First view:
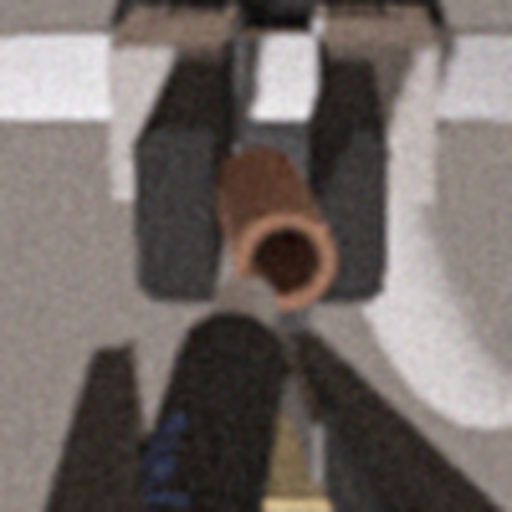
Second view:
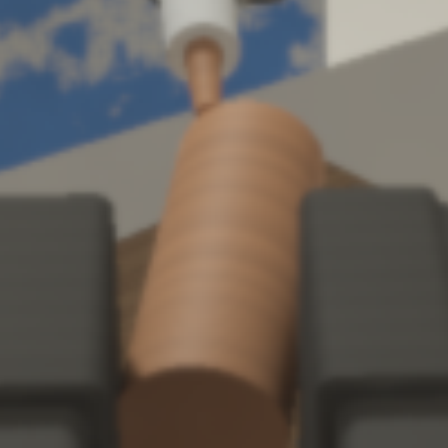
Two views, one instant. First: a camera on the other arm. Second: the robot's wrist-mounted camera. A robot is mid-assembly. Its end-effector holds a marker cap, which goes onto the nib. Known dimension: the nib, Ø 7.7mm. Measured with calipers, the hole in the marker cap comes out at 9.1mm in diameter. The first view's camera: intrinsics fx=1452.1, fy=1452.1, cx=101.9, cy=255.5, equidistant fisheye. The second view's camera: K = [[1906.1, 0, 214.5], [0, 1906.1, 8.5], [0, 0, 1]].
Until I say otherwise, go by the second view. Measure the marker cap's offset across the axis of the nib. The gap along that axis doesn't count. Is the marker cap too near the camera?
Yes
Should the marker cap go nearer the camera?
No
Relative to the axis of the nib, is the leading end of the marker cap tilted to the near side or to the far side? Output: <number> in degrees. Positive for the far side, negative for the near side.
1
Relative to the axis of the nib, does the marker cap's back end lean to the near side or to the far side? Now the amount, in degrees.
1 degree to the near side
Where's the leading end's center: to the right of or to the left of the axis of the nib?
right
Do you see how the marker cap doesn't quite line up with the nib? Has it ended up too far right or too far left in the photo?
It's ended up too far right.
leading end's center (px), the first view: (285, 261)
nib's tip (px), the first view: (252, 274)
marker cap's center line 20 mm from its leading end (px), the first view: (267, 214)
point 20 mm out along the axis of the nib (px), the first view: (265, 221)
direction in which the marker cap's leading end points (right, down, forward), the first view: [0.00, 0.31, -0.95]
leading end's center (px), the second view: (252, 161)
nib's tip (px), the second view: (208, 113)
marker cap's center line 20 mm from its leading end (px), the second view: (223, 312)
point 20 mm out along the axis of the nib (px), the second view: (220, 252)
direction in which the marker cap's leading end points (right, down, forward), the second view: [0.12, -0.50, 0.85]
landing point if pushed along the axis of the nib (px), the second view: (243, 93)
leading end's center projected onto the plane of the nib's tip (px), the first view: (280, 291)
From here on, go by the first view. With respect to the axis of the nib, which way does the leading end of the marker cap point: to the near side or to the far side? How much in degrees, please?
3 degrees to the near side
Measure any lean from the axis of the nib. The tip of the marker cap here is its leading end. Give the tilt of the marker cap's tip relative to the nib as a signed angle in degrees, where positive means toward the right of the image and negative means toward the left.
+10°
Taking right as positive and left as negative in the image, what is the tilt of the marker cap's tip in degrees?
10°
